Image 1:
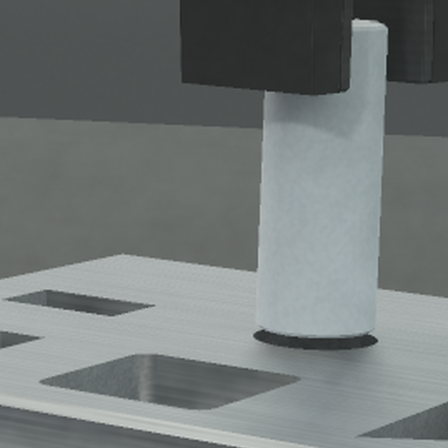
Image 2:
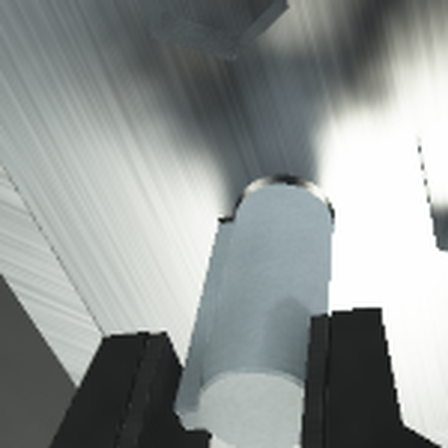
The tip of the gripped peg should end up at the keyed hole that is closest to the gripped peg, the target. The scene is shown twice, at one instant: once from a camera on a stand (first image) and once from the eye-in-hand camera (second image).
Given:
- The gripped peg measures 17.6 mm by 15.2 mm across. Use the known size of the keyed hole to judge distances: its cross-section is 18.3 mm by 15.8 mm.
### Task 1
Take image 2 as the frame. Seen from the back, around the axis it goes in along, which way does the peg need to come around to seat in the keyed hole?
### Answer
Counterclockwise

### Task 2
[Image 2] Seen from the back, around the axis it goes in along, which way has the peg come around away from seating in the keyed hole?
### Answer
Clockwise

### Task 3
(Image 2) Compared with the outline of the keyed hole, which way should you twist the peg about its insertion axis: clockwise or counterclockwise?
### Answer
Twist it counterclockwise.
